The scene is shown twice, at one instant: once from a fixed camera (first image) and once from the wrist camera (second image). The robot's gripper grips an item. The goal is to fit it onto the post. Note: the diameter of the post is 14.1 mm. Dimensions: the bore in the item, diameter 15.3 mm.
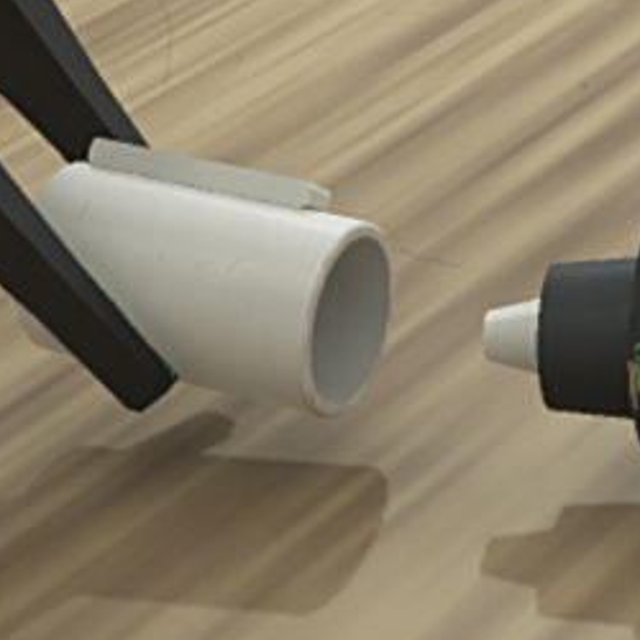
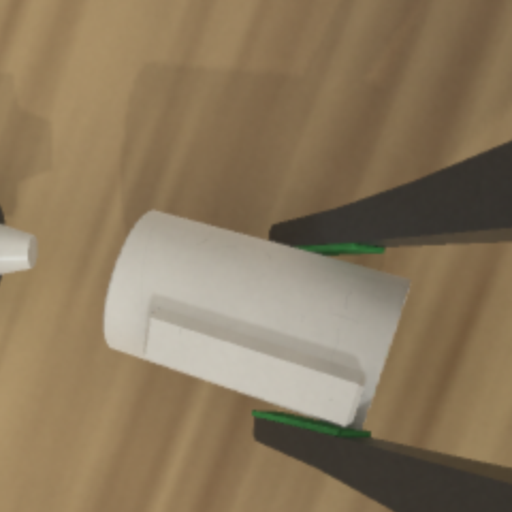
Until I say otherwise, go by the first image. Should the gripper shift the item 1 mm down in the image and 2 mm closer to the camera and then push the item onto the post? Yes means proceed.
No. Tilt the item's rear end 11 degrees down in the image and 10 degrees closer to the camera, pivoting on its leading end. Then make that move, and push it straight on.
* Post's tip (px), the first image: [488, 336]
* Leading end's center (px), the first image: [351, 321]
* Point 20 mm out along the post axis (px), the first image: [268, 332]
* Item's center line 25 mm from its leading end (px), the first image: [110, 266]
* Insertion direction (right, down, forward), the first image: [0.96, 0.04, -0.29]
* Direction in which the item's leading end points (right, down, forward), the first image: [0.88, 0.24, -0.42]
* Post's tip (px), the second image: [32, 251]
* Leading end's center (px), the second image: [132, 279]
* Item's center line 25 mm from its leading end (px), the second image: [342, 343]
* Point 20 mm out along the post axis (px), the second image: [192, 261]
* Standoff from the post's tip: 13 mm
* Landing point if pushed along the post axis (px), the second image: [30, 272]
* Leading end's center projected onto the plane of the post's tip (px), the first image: [495, 323]
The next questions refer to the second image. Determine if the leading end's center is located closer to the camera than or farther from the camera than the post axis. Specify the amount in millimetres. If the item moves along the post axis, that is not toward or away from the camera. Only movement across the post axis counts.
0 mm
